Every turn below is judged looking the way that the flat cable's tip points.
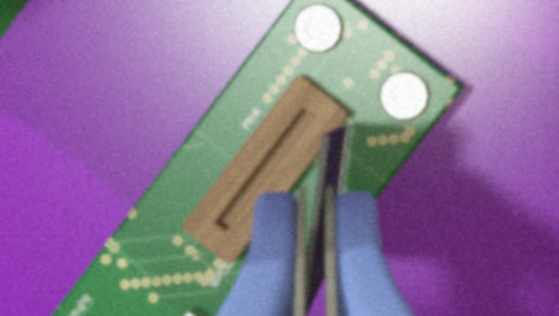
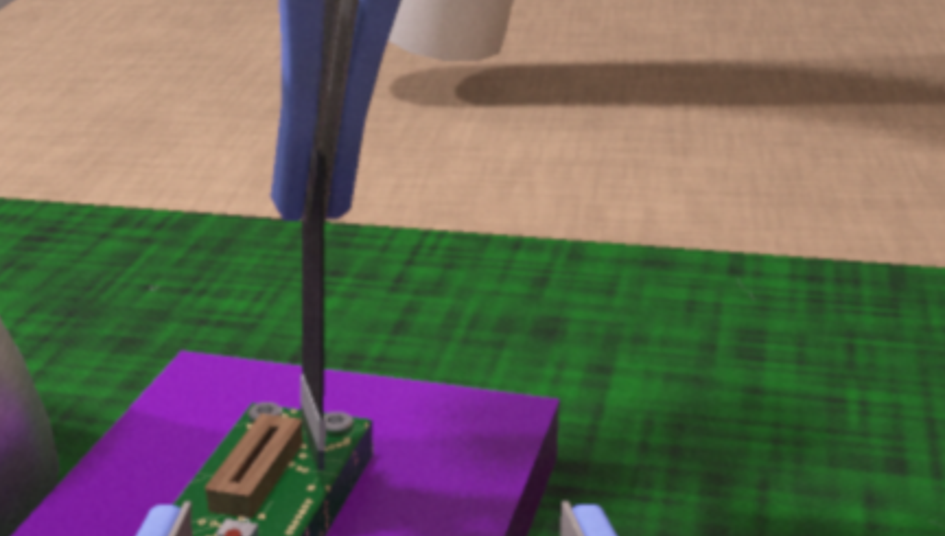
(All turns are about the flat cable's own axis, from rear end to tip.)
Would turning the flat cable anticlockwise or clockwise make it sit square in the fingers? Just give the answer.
Anticlockwise
